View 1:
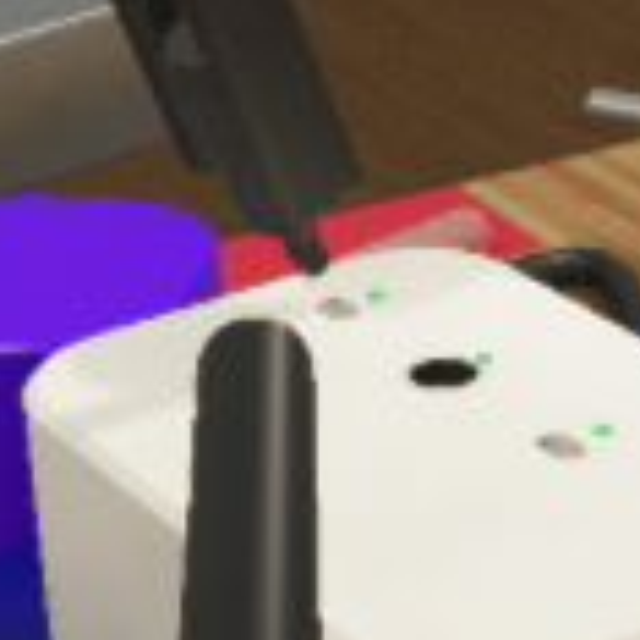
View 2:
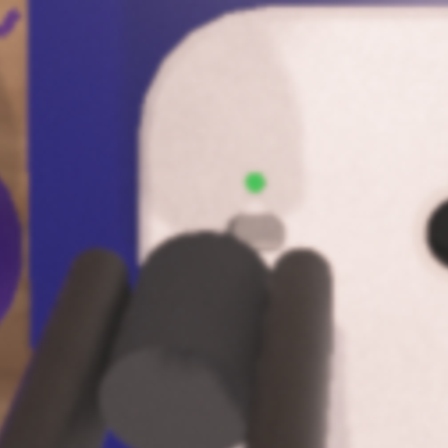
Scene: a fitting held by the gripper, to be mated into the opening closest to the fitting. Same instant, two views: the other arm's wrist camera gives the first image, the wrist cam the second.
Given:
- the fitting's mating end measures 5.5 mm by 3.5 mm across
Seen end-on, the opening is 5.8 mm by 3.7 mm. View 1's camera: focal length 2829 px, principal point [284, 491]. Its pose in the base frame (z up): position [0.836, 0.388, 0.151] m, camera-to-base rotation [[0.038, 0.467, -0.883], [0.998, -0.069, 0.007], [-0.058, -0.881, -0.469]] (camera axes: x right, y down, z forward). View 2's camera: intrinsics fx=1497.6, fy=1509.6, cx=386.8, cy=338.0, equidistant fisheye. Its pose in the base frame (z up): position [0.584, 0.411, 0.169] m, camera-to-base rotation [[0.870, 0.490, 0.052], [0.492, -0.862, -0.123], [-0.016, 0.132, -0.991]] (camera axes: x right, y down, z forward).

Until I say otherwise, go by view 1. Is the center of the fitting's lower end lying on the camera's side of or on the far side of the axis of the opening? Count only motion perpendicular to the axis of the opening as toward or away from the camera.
far side

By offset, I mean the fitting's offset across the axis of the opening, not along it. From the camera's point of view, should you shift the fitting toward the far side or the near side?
The near side

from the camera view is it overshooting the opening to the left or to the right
to the left

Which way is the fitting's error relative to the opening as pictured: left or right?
Left

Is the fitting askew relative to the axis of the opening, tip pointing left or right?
right

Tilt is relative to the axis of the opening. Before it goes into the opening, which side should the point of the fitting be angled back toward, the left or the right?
It should be angled back toward the left.

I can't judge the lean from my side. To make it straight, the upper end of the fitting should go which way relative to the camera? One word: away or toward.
away

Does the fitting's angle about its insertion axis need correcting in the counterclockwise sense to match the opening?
Yes.

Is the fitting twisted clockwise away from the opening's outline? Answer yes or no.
Yes

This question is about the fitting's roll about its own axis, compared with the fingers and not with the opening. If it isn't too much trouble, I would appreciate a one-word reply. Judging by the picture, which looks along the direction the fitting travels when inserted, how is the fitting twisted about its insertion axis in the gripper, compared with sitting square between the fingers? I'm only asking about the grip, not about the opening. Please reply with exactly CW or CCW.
CW

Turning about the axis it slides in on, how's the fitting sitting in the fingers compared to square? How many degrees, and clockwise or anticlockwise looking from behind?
8 degrees clockwise

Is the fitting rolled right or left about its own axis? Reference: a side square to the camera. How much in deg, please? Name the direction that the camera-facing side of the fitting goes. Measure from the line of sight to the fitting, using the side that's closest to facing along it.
Unclear from this view: probably between 4 degrees right and 51 degrees right. A closer look or another angle would help.
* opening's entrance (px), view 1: [337, 309]
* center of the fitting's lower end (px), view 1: [313, 267]
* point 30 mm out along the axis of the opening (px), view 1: [321, 22]
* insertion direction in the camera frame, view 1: [0.06, 0.88, 0.47]
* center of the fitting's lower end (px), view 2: [217, 243]
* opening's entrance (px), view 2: [255, 233]
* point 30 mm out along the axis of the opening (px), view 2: [212, 260]
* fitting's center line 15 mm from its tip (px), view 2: [198, 320]
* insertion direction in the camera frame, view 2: [0.02, -0.13, 0.99]
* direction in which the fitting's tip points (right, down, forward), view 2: [0.00, -0.47, 0.89]
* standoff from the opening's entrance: 3.7 mm
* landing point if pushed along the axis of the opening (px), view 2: [222, 240]
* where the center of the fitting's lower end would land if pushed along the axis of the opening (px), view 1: [315, 301]

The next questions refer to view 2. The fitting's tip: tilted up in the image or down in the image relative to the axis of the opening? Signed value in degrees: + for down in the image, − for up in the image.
-20

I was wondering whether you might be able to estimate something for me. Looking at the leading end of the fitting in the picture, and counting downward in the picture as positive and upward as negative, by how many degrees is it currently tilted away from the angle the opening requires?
-20°
